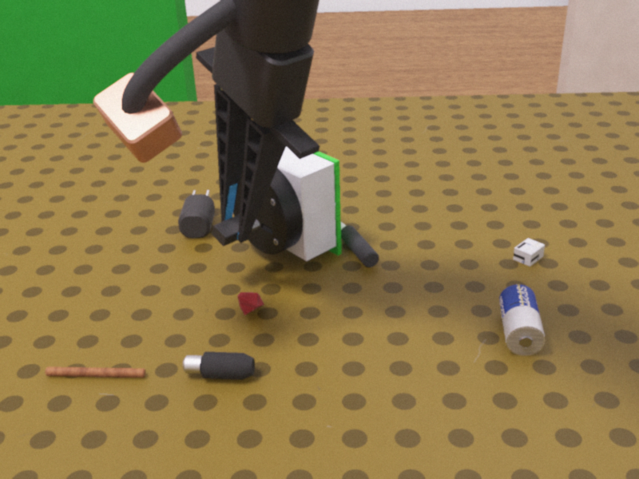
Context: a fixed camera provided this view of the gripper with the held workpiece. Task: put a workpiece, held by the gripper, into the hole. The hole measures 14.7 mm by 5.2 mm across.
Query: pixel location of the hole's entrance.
[266, 228]
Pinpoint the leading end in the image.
[254, 219]
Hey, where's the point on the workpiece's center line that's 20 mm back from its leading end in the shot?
[234, 228]
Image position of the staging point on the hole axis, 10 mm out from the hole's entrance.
[256, 232]
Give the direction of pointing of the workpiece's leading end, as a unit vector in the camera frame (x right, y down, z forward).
[0.71, -0.36, 0.60]
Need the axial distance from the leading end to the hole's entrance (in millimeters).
11
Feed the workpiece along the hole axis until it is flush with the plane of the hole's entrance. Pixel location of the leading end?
[266, 214]
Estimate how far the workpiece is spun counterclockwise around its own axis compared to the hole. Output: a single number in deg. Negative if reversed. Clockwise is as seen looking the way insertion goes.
-21
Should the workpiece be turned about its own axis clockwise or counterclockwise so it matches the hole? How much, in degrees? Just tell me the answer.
21° counterclockwise
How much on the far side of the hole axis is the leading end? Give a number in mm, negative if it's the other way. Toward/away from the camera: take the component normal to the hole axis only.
-8
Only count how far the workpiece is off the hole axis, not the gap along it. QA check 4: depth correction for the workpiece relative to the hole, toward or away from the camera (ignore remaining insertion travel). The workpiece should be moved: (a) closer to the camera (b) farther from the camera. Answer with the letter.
b
